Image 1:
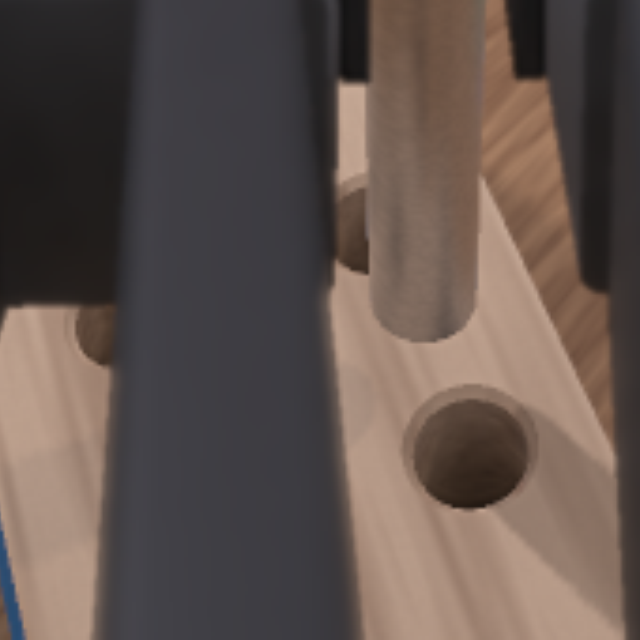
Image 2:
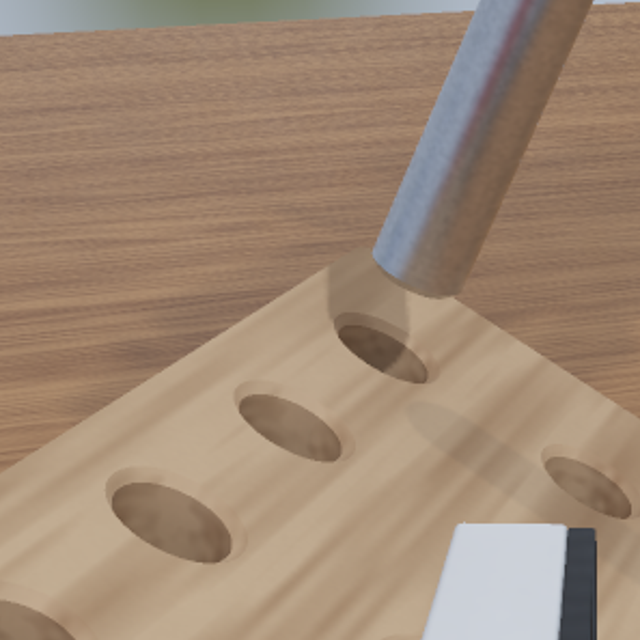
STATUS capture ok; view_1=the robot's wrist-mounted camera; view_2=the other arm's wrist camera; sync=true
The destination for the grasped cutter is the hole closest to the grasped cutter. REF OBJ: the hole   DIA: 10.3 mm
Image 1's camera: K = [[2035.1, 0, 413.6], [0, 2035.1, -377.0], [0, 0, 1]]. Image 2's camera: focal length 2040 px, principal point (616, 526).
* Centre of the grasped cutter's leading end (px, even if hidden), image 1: (423, 301)
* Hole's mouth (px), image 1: (470, 447)
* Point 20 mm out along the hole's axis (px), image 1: (452, 321)
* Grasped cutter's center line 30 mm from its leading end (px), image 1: (424, 80)
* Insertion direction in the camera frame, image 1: [0.09, 0.77, 0.63]
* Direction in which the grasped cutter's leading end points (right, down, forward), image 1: [0.00, 0.78, 0.62]
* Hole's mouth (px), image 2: (387, 347)
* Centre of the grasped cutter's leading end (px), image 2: (413, 278)
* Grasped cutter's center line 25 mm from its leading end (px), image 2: (517, 44)
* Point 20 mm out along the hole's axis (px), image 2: (477, 185)
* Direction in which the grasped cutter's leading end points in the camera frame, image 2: [-0.42, 0.82, 0.40]
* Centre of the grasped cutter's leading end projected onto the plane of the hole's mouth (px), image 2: (362, 371)
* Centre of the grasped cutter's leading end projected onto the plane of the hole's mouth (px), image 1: (434, 370)
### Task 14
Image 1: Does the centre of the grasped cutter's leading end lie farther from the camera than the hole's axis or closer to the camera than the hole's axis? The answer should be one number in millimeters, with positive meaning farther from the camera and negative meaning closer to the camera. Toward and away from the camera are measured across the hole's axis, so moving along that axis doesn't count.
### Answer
7.9
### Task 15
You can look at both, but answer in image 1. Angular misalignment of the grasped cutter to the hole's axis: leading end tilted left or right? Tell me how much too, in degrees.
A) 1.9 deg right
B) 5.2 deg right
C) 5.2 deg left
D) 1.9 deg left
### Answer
C
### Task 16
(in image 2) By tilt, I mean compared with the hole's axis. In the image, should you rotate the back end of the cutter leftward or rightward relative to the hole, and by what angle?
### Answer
Rightward, 4.9°
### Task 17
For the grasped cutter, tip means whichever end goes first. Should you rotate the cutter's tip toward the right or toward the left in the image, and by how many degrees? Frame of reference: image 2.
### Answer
Toward the left, 4.9°
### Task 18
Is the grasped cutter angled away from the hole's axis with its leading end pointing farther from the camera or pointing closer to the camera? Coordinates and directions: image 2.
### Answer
Closer
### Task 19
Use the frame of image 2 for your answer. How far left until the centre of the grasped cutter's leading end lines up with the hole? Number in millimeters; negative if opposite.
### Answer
-1.0
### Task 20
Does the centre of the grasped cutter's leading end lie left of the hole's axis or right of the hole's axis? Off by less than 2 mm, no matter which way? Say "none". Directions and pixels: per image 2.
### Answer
none
